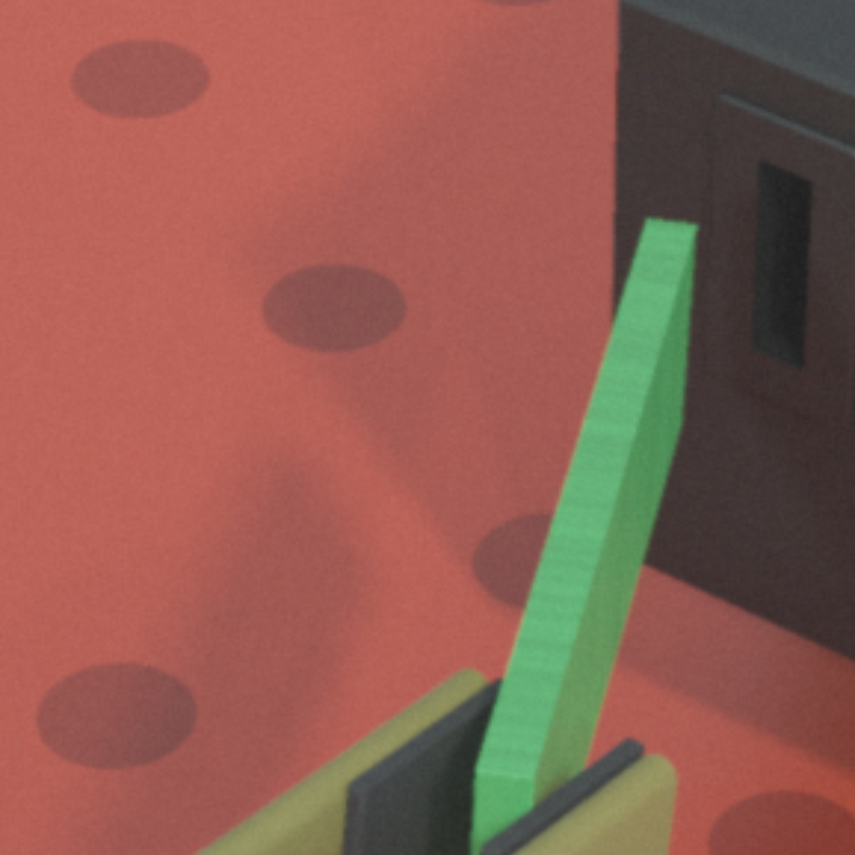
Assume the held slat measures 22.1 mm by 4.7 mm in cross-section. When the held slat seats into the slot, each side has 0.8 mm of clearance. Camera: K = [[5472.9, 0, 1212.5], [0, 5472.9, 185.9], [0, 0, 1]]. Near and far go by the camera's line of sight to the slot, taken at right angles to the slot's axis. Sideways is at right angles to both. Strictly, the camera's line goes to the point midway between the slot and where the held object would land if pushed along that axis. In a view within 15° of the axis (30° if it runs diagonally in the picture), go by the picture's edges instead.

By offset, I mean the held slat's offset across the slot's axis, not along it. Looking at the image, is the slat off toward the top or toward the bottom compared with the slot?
It's off toward the top of the image.
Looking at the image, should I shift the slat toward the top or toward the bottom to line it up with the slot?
Shift it toward the bottom of the image.
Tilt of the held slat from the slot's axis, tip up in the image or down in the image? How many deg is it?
16.1° up
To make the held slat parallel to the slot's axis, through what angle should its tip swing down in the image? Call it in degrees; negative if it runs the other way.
+16.1
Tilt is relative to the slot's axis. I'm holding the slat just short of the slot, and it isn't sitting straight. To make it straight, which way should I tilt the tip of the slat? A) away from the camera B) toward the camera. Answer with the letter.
B
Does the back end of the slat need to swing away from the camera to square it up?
Yes
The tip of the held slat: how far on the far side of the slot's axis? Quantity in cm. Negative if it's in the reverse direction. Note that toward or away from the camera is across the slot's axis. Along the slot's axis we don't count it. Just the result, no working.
-0.44
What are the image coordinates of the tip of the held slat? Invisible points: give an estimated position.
[664, 321]
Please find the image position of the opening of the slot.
[781, 266]
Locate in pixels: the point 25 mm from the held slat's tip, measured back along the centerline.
[625, 455]
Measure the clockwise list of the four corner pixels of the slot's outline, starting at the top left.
[758, 158], [812, 181], [803, 371], [750, 348]
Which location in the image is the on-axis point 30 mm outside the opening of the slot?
[606, 421]
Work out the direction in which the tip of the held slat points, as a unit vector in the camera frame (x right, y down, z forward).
[0.06, -0.47, 0.88]
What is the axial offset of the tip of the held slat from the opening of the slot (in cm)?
2.00
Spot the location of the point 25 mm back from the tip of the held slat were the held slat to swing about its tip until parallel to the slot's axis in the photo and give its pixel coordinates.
[511, 456]
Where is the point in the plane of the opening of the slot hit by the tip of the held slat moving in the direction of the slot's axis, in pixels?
[780, 220]
